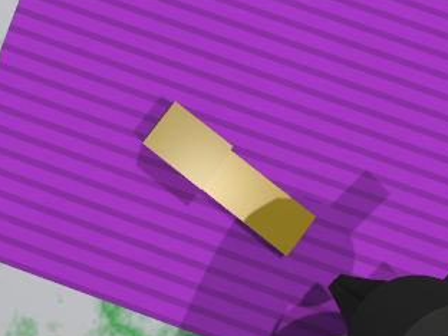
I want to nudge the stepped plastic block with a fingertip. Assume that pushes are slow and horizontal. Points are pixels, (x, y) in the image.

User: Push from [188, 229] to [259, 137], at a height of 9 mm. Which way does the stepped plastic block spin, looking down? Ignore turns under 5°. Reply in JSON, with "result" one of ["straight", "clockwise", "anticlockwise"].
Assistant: {"result": "anticlockwise"}
